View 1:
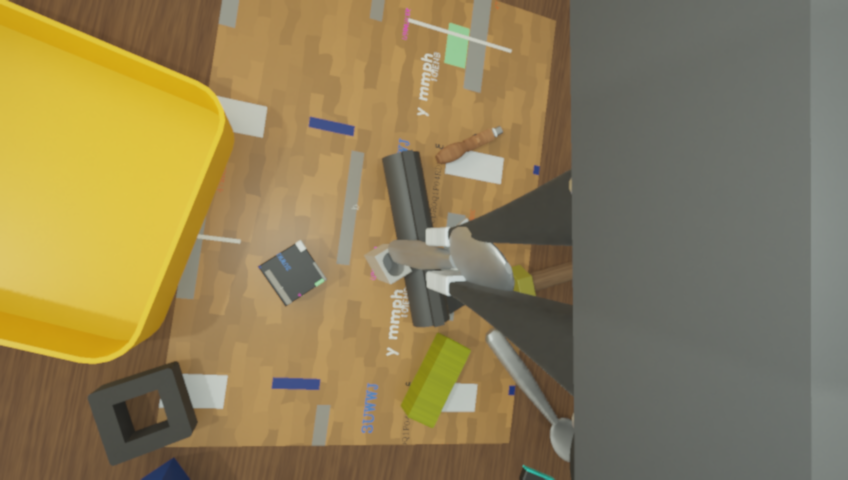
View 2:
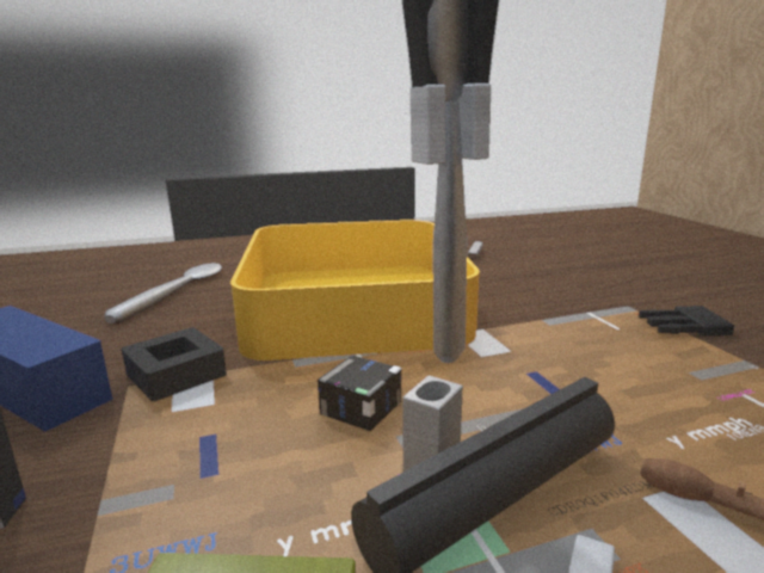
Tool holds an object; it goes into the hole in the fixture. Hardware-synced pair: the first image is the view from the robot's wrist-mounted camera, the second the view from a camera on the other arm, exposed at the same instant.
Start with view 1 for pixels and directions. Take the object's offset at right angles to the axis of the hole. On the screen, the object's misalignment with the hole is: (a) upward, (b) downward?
(a) upward
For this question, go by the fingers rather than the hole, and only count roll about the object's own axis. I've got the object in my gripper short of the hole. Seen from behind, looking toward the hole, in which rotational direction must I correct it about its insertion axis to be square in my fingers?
Clockwise
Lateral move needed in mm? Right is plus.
1.2 mm
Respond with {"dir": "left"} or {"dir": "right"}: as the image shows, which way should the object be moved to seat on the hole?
{"dir": "right"}
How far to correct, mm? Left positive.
-1.2 mm
